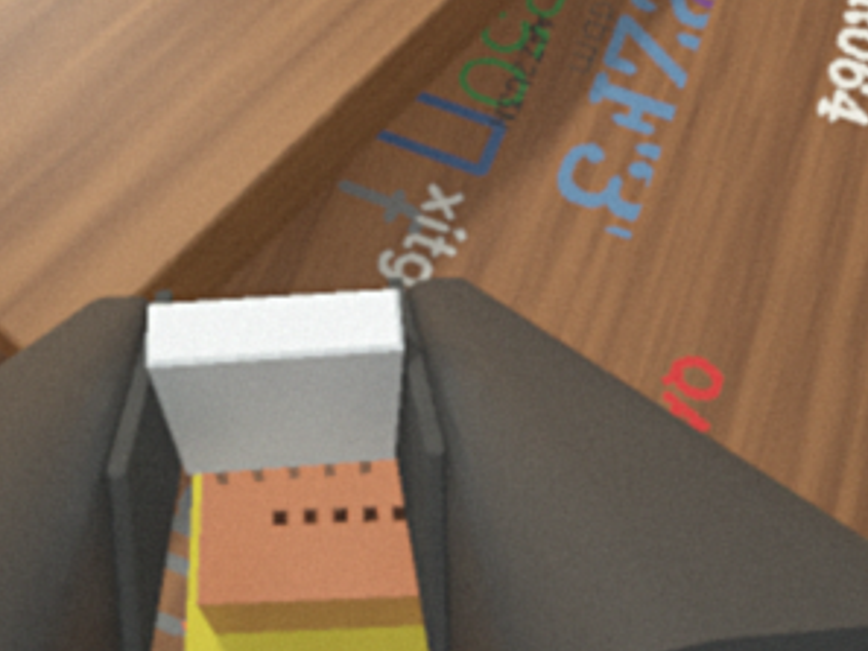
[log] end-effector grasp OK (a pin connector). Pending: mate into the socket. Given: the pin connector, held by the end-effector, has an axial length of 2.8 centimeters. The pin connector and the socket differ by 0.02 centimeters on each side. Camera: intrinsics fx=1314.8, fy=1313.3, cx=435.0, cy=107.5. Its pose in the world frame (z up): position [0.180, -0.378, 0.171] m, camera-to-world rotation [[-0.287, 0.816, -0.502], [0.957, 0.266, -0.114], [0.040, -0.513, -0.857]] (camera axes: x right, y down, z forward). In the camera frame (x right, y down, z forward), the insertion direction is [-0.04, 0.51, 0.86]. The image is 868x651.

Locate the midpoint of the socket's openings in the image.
(340, 515)
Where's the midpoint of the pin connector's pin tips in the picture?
(294, 473)
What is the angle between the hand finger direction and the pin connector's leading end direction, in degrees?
44
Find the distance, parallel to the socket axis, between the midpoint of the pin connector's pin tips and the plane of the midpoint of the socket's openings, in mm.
Hard to tell when looking along the axis: about 12 to 25 mm. A side view would help.
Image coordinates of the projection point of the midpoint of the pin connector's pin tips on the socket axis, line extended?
(335, 454)
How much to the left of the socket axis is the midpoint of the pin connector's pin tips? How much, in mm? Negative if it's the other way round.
2.9
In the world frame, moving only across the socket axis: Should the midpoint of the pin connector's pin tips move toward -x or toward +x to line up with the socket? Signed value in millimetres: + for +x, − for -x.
-2.2
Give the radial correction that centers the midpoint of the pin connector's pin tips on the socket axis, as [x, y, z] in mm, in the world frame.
[-2.2, 2.3, 0.0]
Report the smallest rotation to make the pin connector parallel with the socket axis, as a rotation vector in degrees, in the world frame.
[0, 1, 0]
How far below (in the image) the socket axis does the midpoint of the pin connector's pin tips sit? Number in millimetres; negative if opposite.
1.5
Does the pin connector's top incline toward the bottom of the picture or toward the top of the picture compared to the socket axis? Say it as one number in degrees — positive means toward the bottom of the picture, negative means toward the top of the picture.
-1
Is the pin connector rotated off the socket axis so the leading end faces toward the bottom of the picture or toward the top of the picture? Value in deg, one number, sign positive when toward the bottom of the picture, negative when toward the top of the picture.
1
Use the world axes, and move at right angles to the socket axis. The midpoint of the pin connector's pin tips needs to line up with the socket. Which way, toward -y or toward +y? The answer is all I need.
+y
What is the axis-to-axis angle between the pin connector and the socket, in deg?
1
